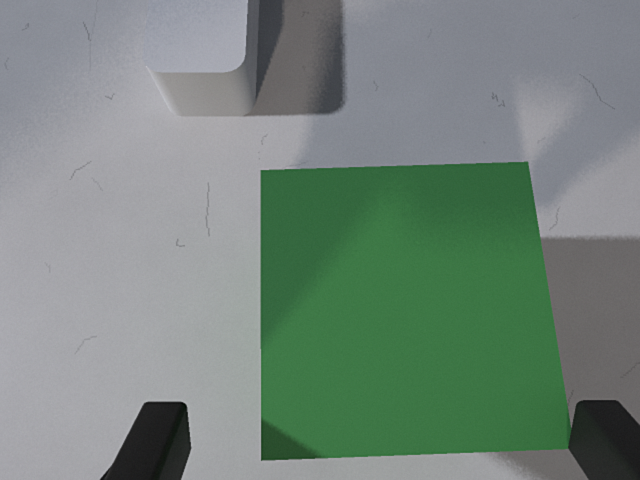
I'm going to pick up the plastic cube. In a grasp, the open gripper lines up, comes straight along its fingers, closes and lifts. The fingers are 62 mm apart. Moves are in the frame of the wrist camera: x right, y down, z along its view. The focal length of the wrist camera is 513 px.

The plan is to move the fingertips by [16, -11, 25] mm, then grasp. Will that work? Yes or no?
No

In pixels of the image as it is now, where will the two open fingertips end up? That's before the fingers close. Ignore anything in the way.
[297, 330] and [590, 329]

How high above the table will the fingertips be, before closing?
34 mm

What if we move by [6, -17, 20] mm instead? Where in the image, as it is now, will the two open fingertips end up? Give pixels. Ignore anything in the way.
[246, 307] and [554, 306]

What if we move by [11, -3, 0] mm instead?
[256, 408] and [637, 406]

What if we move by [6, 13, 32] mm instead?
[253, 432] and [529, 431]
